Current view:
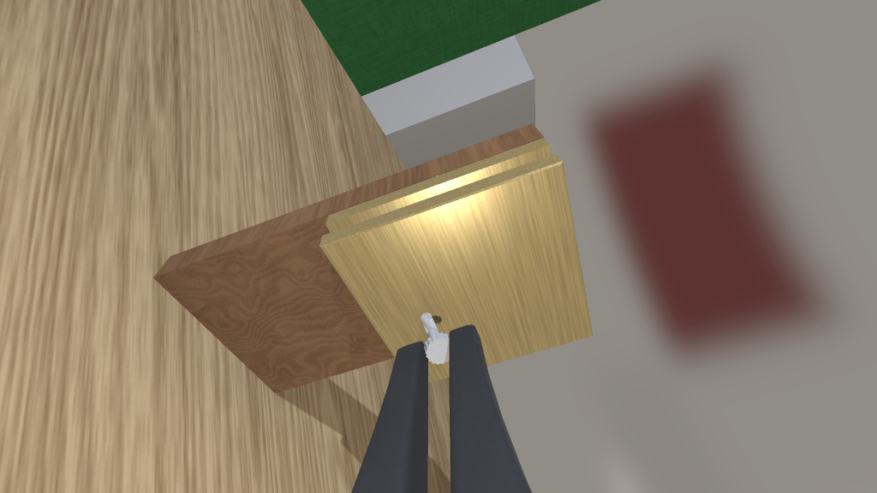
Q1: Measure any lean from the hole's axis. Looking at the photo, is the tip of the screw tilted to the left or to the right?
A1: To the left.

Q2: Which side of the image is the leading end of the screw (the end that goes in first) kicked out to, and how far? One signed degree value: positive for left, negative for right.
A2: 10°

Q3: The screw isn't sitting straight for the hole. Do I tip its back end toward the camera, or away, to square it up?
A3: Away

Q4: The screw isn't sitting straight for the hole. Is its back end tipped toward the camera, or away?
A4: Toward

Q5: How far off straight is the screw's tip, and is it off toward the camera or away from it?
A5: 15°, away from the camera

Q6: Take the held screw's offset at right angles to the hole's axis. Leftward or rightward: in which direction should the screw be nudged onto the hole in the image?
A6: Rightward

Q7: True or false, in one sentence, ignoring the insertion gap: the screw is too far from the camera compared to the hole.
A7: False, it is not too far from the camera.

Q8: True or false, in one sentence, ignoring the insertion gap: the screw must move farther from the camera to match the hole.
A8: True, it must move farther from the camera.
